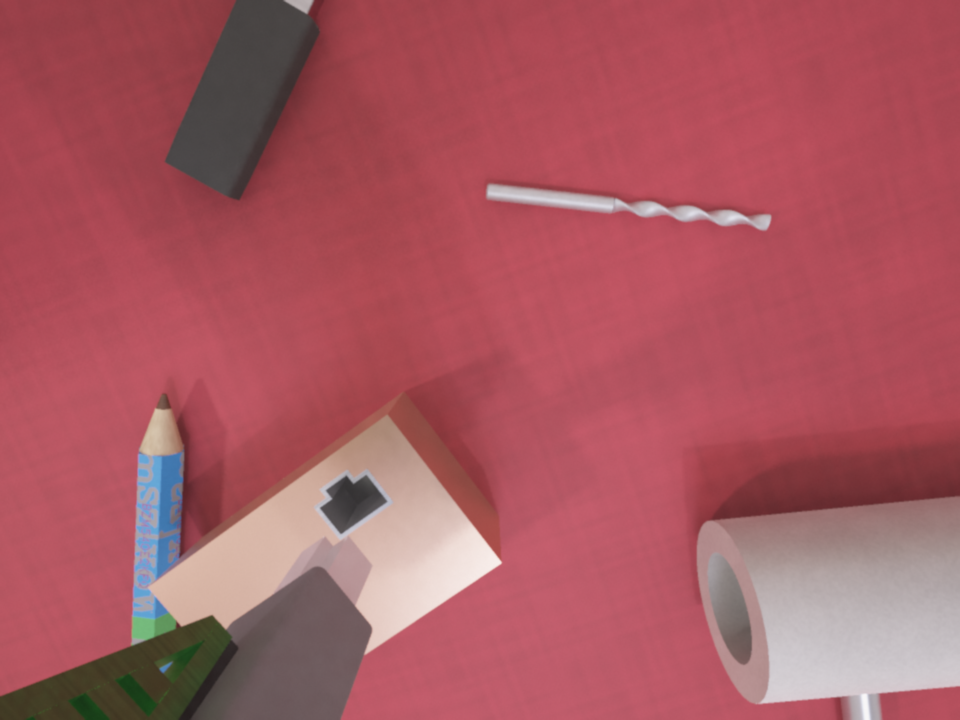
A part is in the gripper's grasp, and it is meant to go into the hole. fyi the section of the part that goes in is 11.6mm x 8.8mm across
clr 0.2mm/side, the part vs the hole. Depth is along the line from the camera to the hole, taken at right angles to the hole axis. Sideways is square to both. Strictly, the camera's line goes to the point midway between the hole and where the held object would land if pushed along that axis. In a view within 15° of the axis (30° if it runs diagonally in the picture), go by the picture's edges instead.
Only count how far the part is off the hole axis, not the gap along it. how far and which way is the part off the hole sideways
2.5 mm right
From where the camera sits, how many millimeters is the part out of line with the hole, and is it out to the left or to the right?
2.5 mm, to the right
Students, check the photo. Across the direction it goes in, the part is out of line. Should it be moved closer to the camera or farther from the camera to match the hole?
Closer
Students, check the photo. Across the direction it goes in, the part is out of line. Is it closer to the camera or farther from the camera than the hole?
Farther
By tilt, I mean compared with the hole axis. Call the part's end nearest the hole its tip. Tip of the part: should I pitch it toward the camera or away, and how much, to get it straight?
Away, 3°
